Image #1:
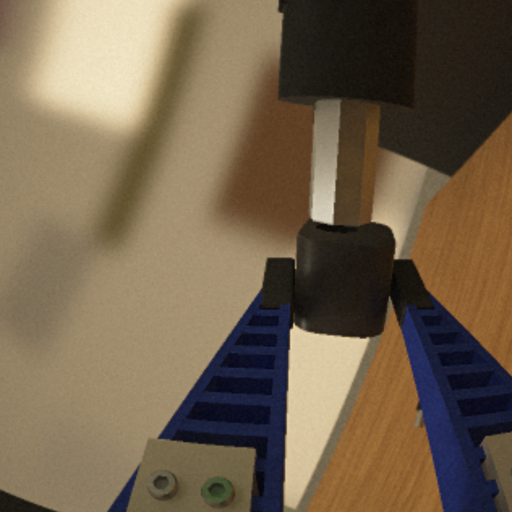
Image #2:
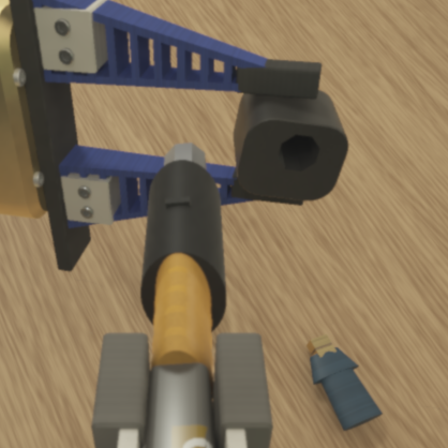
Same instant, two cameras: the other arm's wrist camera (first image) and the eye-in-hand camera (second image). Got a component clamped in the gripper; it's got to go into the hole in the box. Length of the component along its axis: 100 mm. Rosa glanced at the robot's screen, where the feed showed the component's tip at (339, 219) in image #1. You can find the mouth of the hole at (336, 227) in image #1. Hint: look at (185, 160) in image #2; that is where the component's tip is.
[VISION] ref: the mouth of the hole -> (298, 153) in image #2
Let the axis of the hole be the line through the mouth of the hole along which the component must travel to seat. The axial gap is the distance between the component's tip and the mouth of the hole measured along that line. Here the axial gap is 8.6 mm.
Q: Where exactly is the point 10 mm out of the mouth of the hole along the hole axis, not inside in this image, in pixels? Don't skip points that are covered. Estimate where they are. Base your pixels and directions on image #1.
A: (339, 190)

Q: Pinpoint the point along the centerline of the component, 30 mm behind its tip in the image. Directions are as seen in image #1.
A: (349, 53)

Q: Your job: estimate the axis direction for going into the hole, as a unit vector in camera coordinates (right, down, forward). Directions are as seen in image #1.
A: [-0.05, 0.96, 0.28]

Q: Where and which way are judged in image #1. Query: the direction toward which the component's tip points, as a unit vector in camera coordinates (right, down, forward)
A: [-0.05, 0.96, 0.28]

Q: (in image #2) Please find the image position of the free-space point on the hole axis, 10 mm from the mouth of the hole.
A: (303, 171)

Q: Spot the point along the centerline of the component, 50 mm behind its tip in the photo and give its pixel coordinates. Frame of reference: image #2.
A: (183, 283)

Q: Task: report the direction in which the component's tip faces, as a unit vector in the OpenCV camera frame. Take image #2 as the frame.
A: [0.01, -0.67, 0.75]

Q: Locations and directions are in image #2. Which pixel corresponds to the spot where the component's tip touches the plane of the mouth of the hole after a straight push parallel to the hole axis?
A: (185, 144)

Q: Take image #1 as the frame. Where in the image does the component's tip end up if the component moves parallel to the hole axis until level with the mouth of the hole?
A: (335, 264)

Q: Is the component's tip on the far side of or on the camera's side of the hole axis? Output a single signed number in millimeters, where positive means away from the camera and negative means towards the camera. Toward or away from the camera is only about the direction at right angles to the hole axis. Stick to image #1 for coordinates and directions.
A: -32
